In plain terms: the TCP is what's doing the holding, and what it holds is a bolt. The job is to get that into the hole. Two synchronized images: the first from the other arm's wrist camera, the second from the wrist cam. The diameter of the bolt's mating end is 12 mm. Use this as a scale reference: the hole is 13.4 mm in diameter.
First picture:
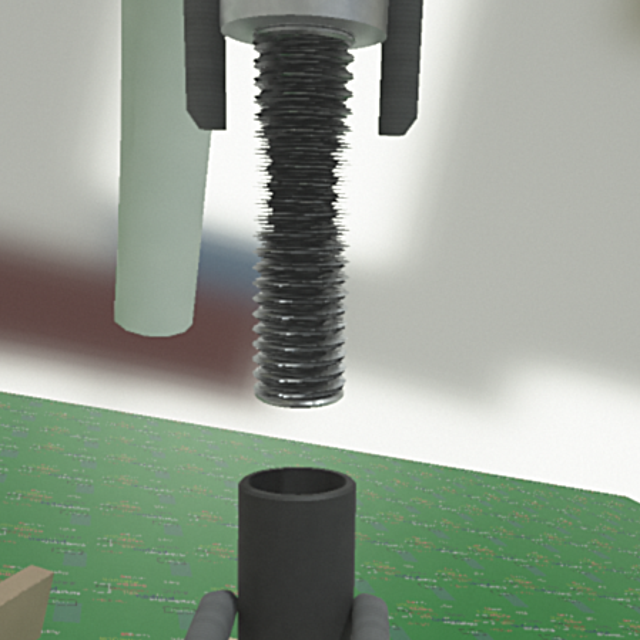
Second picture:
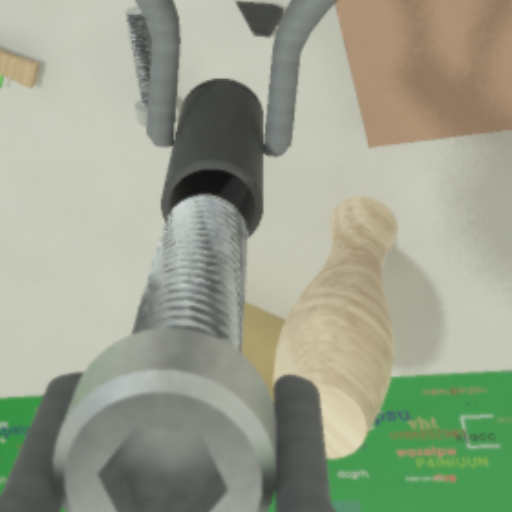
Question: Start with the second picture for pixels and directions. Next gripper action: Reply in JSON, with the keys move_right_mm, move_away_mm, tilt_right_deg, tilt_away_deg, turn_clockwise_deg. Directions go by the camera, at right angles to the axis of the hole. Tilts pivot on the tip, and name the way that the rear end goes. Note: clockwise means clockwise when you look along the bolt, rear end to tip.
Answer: {"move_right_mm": 0.5, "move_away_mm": 3.0, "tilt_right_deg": 1, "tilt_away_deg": 9, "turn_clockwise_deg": 0}
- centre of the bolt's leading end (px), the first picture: [299, 395]
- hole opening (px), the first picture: [297, 480]
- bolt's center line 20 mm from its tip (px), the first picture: [301, 237]
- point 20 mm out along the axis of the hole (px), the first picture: [299, 332]
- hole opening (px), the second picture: [211, 207]
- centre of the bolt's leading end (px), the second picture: [205, 233]
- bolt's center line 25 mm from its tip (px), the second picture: [189, 324]
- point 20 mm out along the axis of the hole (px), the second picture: [203, 286]
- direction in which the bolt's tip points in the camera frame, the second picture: [0.03, -0.18, 0.98]
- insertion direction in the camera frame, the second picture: [0.03, -0.33, 0.94]
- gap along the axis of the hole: 12.0 mm
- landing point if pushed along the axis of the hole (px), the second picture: [210, 189]
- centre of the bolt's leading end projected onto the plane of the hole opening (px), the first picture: [298, 486]
